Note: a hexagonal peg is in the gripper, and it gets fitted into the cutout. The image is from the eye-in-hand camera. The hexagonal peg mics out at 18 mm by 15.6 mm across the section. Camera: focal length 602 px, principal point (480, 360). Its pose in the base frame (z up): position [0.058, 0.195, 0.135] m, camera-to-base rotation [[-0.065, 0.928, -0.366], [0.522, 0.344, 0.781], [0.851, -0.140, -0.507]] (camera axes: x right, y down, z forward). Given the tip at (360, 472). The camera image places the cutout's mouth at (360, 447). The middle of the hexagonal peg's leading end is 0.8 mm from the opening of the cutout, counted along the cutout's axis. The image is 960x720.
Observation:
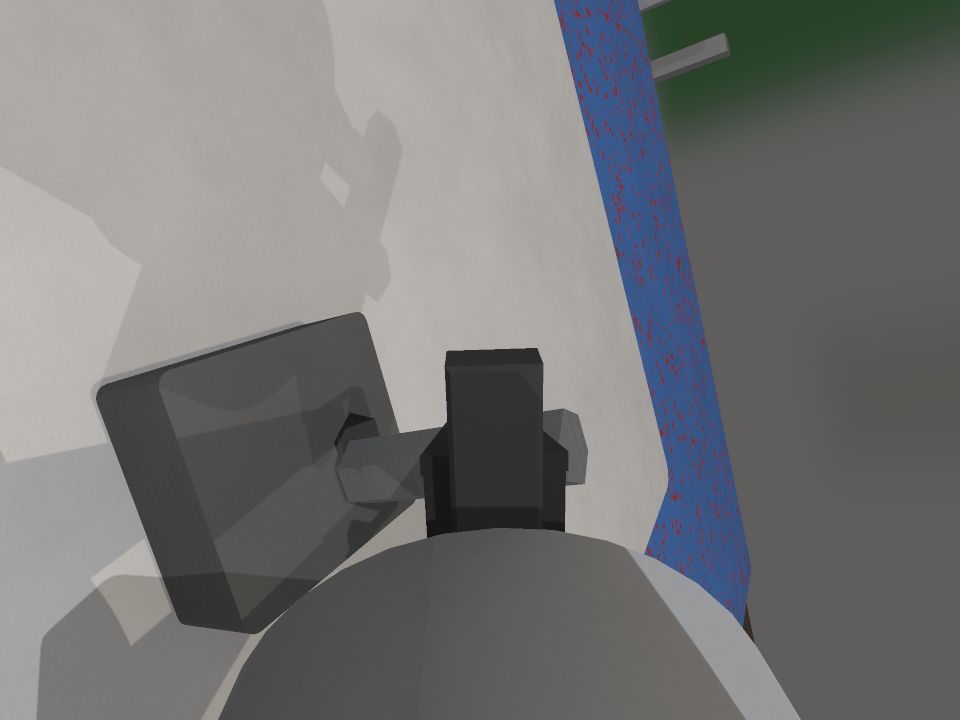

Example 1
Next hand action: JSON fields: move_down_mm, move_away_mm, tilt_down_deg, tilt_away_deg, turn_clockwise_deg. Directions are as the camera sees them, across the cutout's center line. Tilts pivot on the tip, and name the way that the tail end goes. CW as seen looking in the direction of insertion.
{"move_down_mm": -6.6, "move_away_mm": 1.2, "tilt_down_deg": 3, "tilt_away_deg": -3, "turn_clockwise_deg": 2}
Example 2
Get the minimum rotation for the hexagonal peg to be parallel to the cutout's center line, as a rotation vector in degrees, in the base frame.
[2, 3, 0]
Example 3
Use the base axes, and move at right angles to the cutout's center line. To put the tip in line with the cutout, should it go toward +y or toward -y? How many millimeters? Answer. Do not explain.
0.5 mm -y
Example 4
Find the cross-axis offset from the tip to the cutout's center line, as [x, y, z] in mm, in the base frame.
[-6.7, -0.5, 0.0]
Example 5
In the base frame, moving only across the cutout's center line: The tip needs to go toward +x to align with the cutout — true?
no
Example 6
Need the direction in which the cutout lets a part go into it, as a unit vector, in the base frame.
[0.00, 0.00, -1.00]
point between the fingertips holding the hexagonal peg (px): (484, 443)
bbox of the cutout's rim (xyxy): [335, 413, 383, 480]
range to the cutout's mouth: 16.6 cm
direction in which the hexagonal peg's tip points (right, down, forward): [-0.87, 0.18, 0.45]
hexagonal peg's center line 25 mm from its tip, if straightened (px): (438, 467)
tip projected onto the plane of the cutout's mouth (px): (358, 472)
